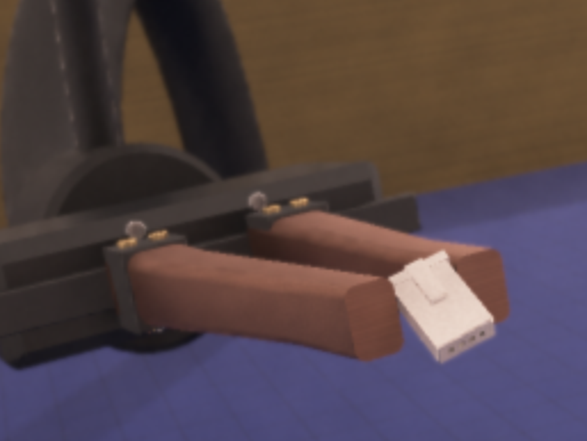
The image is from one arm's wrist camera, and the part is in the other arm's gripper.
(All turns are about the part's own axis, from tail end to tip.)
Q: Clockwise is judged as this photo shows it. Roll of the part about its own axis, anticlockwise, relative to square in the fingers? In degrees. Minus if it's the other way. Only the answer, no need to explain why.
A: 17
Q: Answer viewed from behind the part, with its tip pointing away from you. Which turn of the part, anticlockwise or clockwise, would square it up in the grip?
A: anticlockwise
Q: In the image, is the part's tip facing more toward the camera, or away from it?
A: toward
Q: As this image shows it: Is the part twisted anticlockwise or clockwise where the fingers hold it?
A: anticlockwise
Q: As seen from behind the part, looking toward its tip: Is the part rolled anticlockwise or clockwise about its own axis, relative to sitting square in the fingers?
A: clockwise
